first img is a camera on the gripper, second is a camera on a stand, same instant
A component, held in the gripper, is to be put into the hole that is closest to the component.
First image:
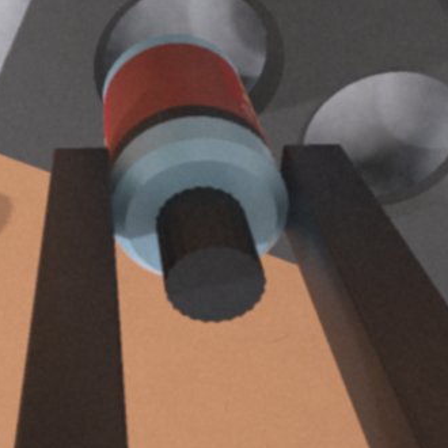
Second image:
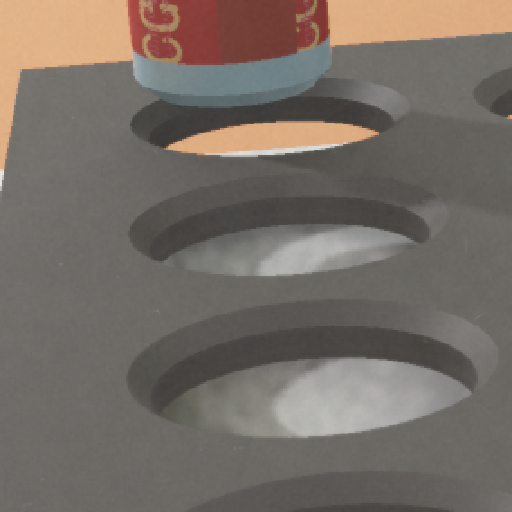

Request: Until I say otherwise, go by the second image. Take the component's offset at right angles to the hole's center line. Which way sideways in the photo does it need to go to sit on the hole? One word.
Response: right
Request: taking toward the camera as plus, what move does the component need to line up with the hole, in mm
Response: +2 mm
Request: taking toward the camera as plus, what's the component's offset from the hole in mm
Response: -2 mm
